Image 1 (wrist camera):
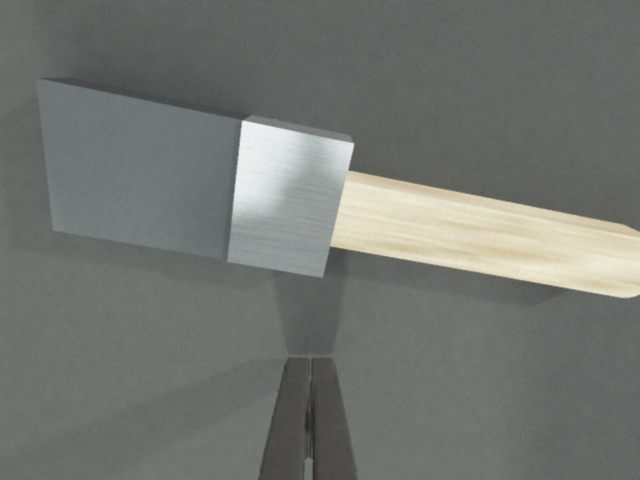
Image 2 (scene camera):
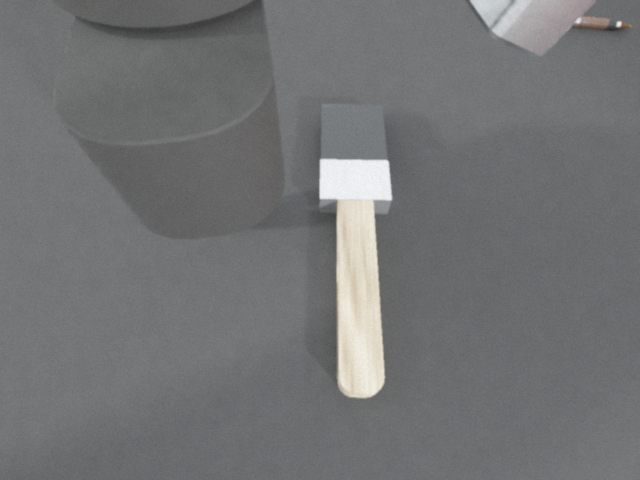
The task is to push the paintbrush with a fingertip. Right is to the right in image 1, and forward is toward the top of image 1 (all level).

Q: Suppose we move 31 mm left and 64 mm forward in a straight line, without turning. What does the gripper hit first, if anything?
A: The paintbrush
